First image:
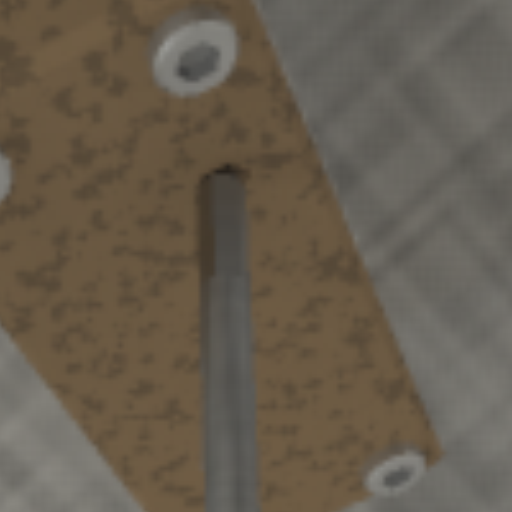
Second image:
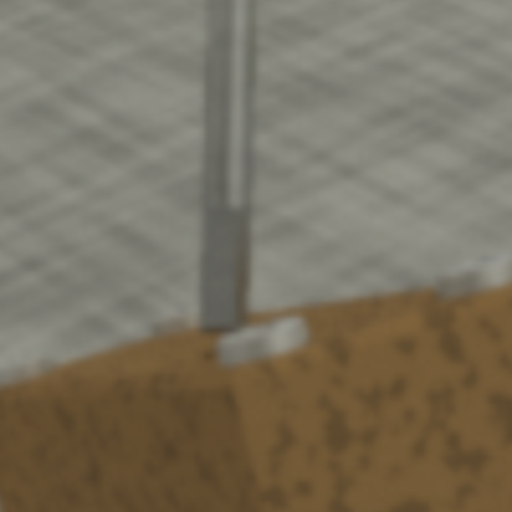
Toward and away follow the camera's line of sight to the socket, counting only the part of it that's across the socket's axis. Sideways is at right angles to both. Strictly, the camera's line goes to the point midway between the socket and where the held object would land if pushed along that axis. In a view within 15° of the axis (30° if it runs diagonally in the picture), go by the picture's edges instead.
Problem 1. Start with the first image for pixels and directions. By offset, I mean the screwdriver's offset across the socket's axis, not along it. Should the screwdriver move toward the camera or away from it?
away

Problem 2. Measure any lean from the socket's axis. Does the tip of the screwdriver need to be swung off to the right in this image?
No.

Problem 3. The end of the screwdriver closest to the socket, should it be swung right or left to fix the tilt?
It should be swung left.

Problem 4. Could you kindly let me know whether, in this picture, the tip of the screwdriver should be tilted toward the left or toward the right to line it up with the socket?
The tip should be tilted toward the left.
